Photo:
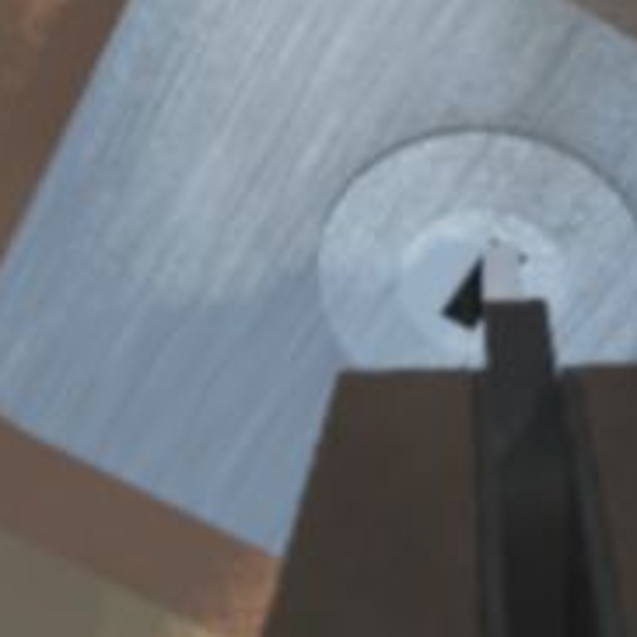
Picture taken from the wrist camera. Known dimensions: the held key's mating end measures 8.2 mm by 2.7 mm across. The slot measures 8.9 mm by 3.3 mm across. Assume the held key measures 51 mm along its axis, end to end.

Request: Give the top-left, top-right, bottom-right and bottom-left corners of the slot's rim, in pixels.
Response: (493, 237), (528, 256), (472, 332), (439, 313)
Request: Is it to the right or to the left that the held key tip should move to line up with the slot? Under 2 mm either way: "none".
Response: none
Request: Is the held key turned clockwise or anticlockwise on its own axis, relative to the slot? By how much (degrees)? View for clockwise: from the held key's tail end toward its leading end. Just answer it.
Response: Anticlockwise, 32°
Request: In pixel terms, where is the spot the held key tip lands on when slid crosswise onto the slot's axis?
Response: (477, 321)
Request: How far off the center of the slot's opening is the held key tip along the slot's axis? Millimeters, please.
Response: 5 mm
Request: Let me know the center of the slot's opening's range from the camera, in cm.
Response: 14.4 cm
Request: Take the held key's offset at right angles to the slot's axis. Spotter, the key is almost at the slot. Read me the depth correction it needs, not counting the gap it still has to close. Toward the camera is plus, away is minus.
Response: -4 mm
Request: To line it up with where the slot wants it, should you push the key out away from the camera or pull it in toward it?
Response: Push out
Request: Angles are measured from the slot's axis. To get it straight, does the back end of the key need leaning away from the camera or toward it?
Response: Away from the camera
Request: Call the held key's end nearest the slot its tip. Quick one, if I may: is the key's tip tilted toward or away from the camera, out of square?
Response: Away
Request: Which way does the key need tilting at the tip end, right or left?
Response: Right
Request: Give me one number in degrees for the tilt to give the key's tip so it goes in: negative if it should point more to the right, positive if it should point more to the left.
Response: -5°
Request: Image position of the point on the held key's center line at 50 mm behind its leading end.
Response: (529, 617)
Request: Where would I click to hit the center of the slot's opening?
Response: (482, 285)
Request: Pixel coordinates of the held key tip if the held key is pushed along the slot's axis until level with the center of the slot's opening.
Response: (505, 245)
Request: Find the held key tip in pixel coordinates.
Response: (500, 280)
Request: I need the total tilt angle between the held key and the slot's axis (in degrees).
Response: 12°
